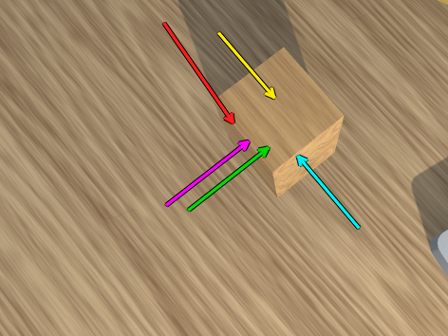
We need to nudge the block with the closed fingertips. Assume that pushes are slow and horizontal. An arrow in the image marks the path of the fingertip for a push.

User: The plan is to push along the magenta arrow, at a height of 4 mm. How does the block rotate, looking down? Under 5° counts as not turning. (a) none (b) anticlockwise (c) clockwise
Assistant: c
